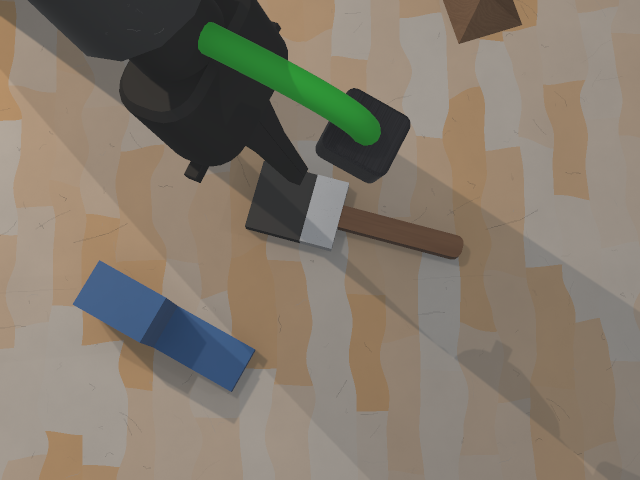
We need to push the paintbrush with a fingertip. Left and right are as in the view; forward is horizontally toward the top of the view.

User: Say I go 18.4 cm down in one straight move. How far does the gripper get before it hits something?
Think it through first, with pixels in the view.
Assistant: Path of the gripper's tip: (299, 176) to (305, 232)
Height above the table: 18.1 cm to -0.4 cm
After 16.8 cm, a finger hits the paintbrush at (304, 222).
Answer: About 16.8 cm
